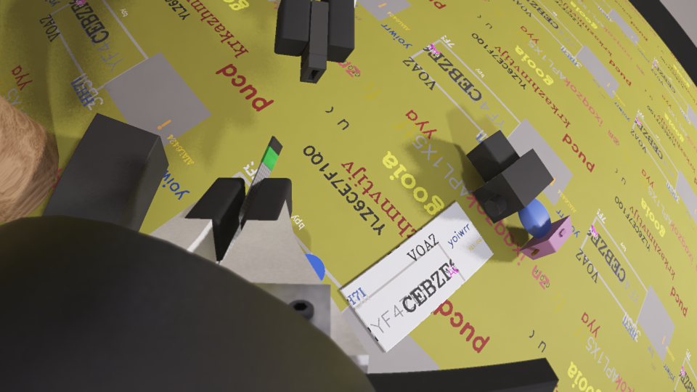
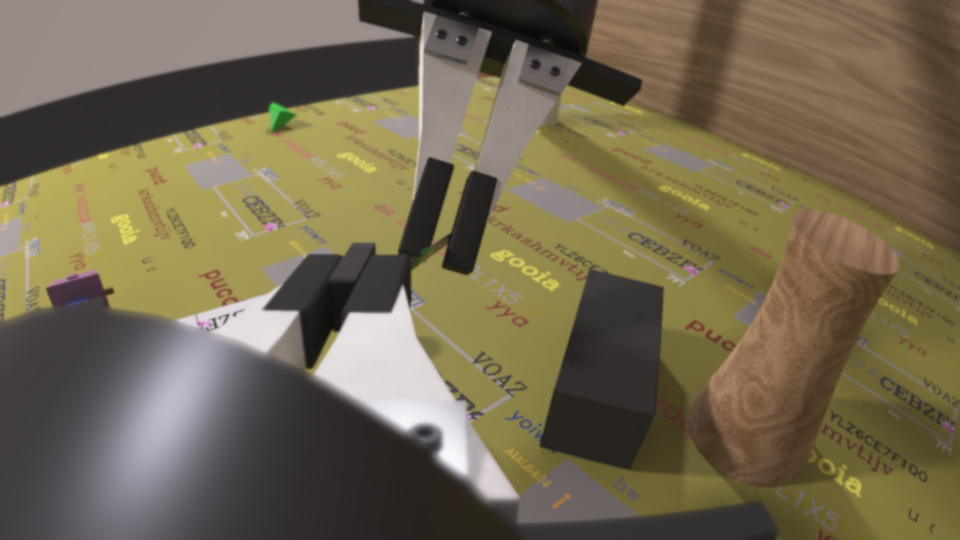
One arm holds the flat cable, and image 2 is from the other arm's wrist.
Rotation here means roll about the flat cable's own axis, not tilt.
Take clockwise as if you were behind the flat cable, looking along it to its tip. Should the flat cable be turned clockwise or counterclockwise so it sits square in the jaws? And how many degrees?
Clockwise, 16°
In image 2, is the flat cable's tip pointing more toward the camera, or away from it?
Toward
